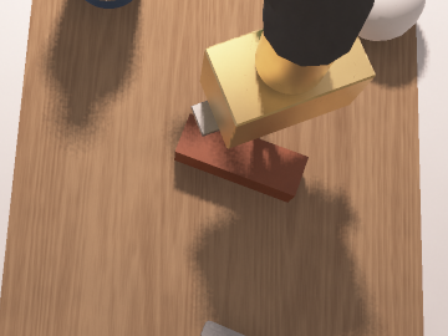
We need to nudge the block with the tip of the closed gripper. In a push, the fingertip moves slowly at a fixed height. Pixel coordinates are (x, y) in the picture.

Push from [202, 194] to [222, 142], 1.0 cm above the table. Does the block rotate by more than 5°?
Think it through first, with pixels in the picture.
In the picture, it goes mostly up.
The center of mass is at [239, 158].
The push's line passes left of the center of mass.
Pushing up, left of the center of mass, turns it clockwise.
Answer: Yes
